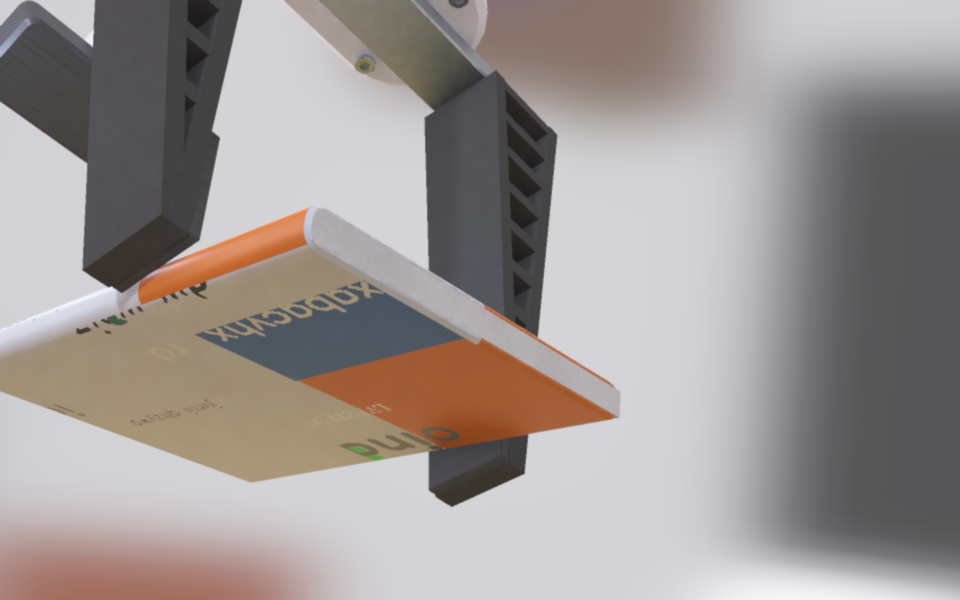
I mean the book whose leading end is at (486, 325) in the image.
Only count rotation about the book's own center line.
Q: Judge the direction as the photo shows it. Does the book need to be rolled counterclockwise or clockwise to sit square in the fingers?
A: clockwise

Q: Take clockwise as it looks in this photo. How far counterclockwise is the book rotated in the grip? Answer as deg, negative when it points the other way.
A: 8.2

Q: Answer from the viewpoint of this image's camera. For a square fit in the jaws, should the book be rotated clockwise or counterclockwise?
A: clockwise
